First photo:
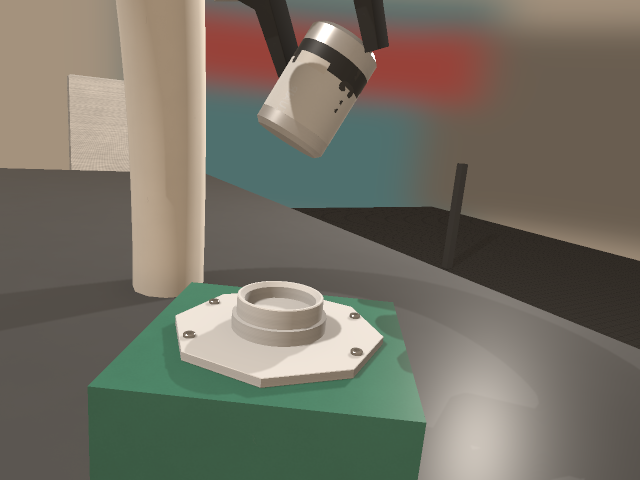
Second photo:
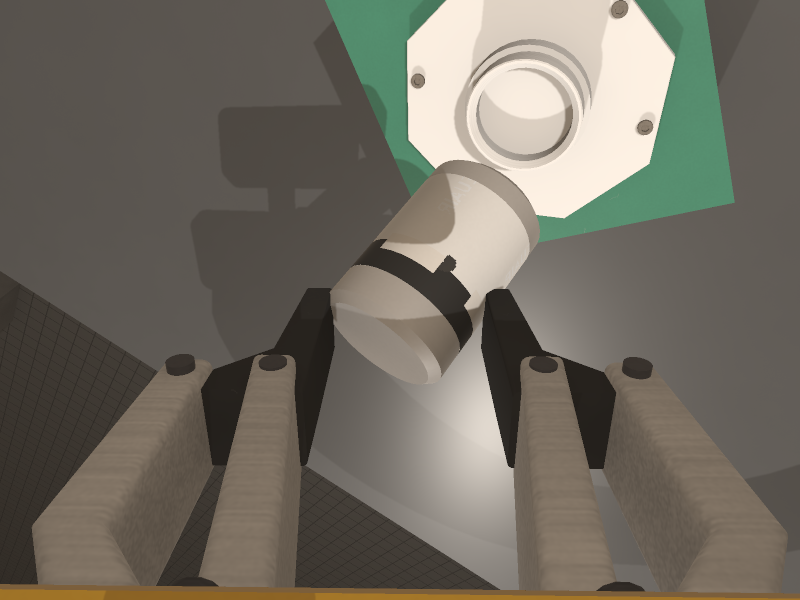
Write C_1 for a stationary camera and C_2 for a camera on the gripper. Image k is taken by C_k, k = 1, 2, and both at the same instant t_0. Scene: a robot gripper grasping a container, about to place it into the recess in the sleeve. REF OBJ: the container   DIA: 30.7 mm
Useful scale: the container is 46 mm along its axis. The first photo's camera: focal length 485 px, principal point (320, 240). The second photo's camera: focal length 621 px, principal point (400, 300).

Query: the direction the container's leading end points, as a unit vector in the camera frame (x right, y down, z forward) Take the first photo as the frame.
[-0.53, 0.85, 0.06]
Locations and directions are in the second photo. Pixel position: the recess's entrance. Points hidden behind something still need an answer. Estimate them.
(522, 118)
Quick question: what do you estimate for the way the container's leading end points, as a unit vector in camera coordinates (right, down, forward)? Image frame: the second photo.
[0.58, -0.72, 0.38]
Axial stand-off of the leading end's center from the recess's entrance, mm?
67.9 mm
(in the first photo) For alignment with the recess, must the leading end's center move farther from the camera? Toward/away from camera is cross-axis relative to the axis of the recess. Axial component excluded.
yes
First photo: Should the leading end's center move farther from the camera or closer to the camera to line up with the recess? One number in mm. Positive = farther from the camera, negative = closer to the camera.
4.1
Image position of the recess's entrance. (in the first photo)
(281, 294)
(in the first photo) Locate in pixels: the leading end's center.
(286, 140)
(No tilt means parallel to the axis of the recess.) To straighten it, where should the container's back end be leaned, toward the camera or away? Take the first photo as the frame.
It should be leaned toward the camera.
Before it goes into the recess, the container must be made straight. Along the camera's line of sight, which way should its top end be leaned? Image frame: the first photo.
Toward the camera
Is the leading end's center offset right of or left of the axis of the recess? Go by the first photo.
left
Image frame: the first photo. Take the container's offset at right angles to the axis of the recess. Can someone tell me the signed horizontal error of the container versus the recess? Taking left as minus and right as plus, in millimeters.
-2.2 mm
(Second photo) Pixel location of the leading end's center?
(487, 204)
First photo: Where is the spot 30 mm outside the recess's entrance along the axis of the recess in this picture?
(285, 229)
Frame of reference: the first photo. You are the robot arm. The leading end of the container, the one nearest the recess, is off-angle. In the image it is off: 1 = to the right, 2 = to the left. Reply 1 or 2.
2
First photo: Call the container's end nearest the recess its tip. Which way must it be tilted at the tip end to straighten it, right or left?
right
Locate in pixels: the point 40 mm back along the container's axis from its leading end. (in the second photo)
(393, 324)
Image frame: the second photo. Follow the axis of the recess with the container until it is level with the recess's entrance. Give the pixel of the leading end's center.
(523, 105)
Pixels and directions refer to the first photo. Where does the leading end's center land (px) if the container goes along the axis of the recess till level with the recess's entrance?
(275, 297)
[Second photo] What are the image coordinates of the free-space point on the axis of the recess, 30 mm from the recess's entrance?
(509, 157)
